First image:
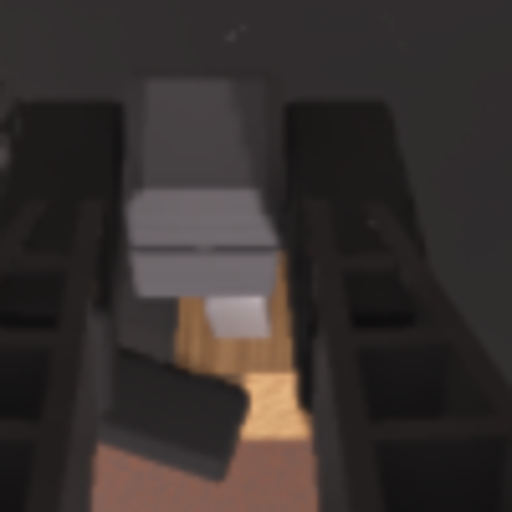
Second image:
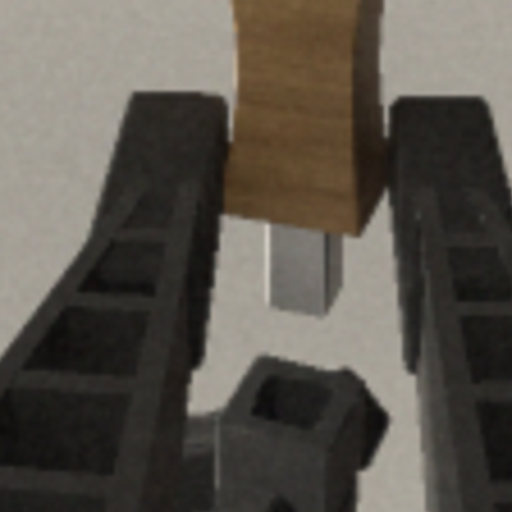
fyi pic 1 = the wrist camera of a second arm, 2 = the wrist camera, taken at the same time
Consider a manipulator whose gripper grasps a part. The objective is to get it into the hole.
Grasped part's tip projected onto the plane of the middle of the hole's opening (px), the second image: [302, 382]
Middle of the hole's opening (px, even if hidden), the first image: [204, 234]
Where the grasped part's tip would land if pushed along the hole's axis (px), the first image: [237, 234]
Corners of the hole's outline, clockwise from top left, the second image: [272, 371], [335, 387], [313, 429], [247, 412]

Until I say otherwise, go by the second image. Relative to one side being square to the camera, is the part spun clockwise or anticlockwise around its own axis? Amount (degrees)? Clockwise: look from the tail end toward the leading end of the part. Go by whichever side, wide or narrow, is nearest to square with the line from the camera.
Unclear from this view: probably between 24 degrees clockwise and 4 degrees anticlockwise. A closer look or another angle would help.
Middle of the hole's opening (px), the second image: [292, 399]

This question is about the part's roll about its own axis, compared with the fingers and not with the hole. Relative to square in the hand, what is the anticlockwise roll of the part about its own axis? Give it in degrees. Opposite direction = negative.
-17
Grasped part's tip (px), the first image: [234, 273]

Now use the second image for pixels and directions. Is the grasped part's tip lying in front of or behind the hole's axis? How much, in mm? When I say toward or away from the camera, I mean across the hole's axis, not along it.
2.8 mm behind

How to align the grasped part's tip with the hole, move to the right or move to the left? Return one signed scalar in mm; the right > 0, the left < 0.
-0.9

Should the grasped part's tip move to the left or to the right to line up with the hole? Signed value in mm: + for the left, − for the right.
0.9
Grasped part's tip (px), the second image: [305, 298]
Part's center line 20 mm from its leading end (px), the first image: [246, 333]
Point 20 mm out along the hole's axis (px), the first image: [204, 297]

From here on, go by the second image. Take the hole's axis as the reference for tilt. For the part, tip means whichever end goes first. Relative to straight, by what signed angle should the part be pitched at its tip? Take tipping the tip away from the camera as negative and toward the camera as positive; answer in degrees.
-5°
